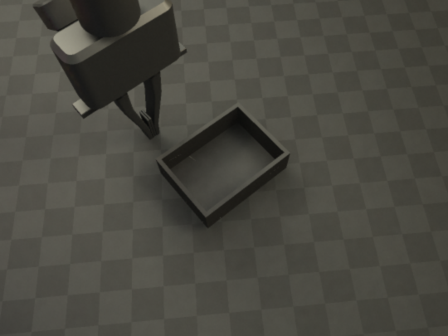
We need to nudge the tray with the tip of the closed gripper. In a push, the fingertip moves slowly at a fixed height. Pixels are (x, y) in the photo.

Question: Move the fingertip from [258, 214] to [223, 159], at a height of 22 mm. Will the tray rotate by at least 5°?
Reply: No
